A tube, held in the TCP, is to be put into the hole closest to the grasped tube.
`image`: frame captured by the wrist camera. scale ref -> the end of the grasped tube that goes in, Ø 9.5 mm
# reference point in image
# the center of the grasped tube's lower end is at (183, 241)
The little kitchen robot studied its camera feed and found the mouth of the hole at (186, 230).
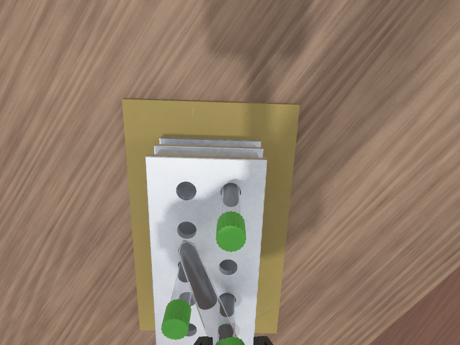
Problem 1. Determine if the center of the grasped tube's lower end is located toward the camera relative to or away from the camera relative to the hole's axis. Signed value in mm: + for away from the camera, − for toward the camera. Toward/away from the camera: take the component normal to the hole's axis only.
1
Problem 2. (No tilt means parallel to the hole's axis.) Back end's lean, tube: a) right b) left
a
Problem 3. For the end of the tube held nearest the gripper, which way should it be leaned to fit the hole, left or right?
left
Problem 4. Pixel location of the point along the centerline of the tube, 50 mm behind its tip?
(211, 309)
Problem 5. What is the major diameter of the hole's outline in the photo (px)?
20 px
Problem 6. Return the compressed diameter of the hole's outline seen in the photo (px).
17 px
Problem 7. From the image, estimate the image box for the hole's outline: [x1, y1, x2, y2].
[177, 221, 196, 238]
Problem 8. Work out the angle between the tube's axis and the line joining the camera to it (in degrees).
33 deg
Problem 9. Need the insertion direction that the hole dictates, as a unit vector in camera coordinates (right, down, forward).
[0.00, -0.34, 0.94]
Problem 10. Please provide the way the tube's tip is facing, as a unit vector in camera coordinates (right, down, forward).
[-0.33, -0.33, 0.88]
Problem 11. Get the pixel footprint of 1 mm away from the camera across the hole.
1.6
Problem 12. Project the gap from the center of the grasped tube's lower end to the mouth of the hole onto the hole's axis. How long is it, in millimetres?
10 mm
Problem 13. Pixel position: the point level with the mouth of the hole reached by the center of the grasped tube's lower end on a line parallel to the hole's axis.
(186, 231)
